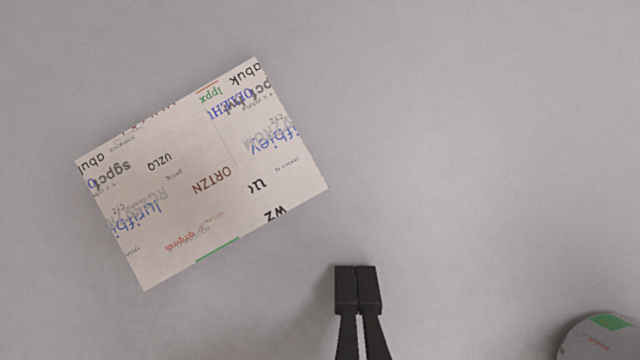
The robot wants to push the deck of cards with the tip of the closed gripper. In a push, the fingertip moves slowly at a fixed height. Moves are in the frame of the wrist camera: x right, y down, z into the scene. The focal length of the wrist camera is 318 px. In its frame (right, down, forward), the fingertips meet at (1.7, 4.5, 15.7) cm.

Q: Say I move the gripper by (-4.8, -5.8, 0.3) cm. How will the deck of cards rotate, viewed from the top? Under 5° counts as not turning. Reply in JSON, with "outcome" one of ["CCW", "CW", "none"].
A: {"outcome": "CCW"}
